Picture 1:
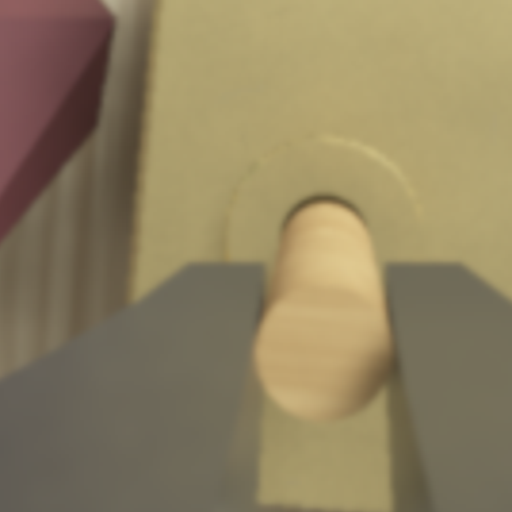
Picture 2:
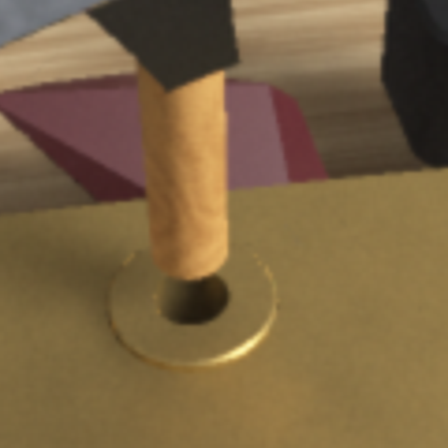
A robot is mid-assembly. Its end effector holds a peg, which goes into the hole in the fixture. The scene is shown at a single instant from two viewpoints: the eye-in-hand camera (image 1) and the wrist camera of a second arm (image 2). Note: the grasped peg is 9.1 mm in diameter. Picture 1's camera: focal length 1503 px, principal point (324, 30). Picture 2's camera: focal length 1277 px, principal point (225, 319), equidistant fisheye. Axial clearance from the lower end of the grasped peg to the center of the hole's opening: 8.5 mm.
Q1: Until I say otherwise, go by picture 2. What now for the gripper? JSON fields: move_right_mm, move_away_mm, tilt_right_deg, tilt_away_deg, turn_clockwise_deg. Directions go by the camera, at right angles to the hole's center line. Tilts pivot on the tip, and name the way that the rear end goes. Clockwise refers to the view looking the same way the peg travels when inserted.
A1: {"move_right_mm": 0.0, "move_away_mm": 0.1, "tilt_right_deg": 0, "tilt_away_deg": 0, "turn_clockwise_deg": 0}
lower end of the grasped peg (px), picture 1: (324, 249)
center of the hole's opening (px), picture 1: (324, 238)
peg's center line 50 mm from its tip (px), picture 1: (324, 350)
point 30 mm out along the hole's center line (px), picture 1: (323, 283)
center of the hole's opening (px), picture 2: (191, 296)
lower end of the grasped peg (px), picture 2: (189, 250)
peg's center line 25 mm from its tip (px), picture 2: (181, 90)
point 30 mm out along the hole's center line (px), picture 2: (182, 115)
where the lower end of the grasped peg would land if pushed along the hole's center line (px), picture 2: (191, 296)
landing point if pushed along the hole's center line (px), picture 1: (324, 239)
